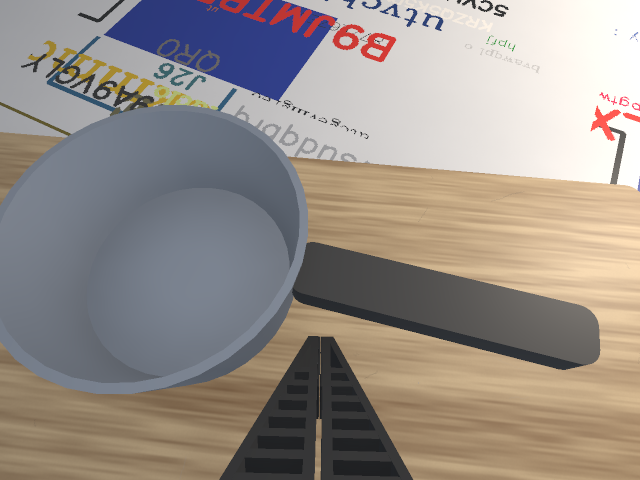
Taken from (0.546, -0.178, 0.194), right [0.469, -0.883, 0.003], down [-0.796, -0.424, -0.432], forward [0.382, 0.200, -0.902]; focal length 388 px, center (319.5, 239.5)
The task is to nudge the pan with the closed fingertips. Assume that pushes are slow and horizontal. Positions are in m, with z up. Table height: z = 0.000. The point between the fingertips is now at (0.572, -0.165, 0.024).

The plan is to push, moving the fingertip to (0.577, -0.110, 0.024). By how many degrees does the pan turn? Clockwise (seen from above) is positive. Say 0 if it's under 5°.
0

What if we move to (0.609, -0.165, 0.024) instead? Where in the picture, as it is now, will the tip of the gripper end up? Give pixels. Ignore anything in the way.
(357, 278)

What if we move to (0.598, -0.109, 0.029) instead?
(240, 241)

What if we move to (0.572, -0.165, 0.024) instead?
(320, 350)
